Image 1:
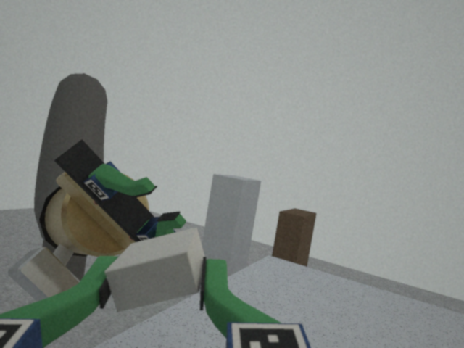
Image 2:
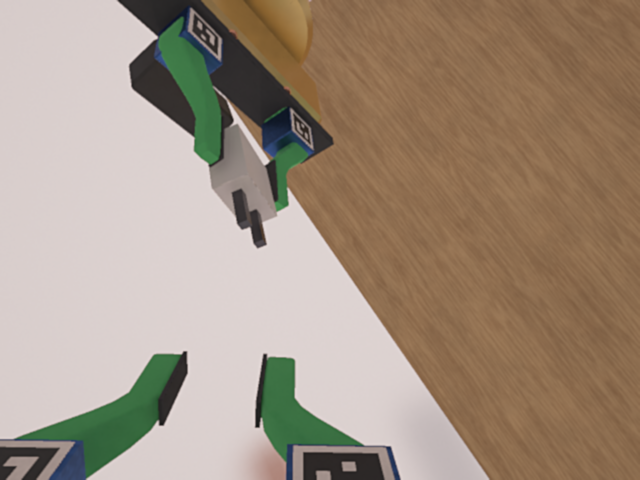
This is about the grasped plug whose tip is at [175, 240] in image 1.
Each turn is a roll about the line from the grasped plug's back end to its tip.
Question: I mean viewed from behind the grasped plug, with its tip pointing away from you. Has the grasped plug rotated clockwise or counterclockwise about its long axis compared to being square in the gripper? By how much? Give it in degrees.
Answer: Counterclockwise, 17°
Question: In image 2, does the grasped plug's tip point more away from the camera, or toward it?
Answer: Toward
